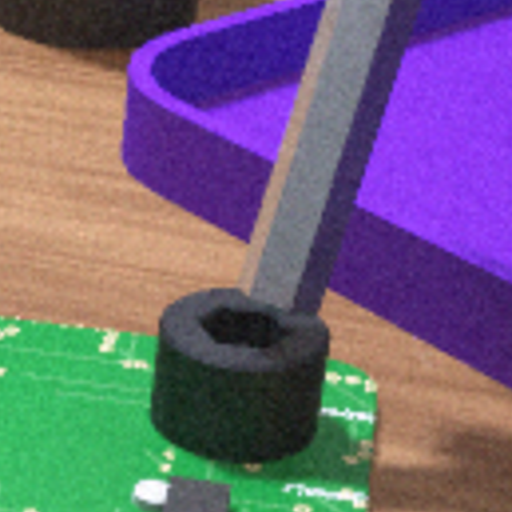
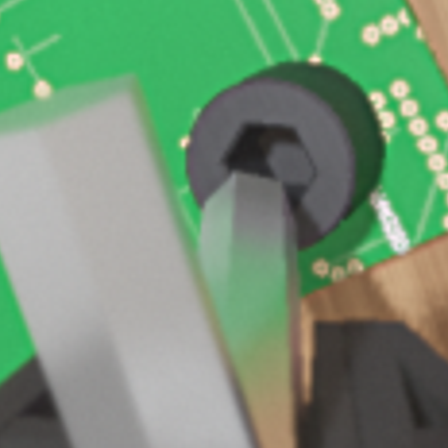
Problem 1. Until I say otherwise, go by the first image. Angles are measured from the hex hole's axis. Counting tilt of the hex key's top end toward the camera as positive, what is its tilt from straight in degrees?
-16°

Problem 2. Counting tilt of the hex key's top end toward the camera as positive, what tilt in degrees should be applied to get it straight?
16°

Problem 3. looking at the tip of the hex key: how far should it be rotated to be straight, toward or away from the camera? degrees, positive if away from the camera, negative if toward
+16°

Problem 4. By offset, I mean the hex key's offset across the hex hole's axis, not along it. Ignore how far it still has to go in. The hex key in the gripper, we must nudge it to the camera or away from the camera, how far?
Away from the camera, 1.9 mm.

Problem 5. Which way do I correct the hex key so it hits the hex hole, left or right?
left

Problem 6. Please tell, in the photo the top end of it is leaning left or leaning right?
right
